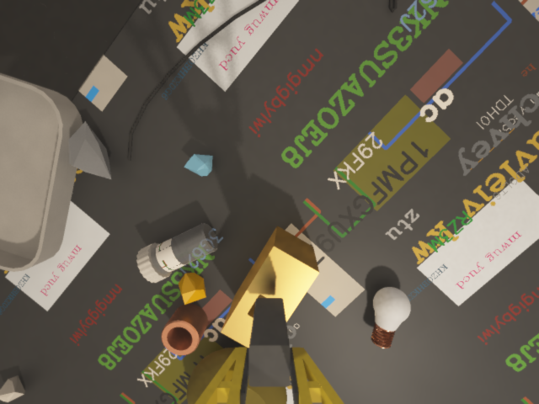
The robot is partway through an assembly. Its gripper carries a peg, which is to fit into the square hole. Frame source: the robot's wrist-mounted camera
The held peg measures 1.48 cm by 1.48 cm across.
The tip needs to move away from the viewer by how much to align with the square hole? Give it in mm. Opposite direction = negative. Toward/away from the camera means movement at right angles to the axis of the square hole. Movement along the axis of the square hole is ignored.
7.2
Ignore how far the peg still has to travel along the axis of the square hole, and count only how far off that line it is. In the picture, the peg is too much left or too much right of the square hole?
Too much right
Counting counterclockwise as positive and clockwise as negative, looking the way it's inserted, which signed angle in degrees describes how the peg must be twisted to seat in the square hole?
-30°
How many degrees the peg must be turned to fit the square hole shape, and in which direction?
30° clockwise
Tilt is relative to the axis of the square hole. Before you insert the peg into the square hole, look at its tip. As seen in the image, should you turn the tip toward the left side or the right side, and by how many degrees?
The right side, 3 degrees
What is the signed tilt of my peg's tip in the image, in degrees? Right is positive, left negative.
-3°
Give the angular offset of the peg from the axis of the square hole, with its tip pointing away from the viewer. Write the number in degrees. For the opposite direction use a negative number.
11
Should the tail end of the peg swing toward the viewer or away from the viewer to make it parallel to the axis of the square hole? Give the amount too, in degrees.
11 degrees away
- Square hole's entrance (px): [264, 310]
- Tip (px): [269, 311]
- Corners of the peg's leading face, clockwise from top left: [255, 298], [283, 298], [283, 325], [255, 325]
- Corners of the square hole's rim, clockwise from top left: [259, 293], [282, 306], [269, 327], [246, 314]
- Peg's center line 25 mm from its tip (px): [269, 332]
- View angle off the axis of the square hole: 31 degrees
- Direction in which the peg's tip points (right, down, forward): [0.00, 0.00, 1.00]
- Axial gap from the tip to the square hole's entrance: 12.4 mm
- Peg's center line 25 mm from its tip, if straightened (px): [265, 341]
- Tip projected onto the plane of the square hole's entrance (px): [270, 300]
